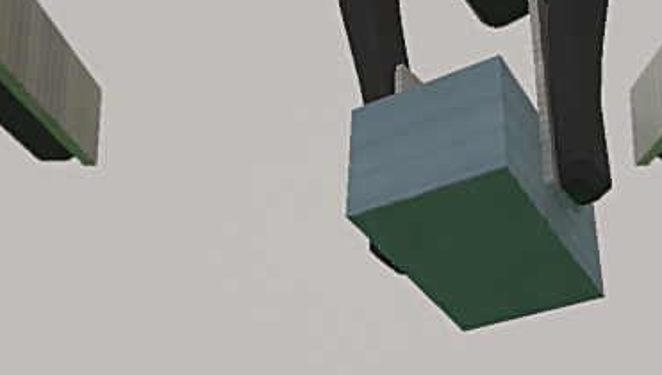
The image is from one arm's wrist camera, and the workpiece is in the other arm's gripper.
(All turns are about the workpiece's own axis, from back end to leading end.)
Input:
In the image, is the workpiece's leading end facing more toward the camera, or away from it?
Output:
Toward
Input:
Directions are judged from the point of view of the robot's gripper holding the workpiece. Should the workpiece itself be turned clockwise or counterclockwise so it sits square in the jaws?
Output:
Clockwise
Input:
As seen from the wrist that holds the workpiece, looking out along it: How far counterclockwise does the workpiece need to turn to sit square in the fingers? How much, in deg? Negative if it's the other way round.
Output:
-8
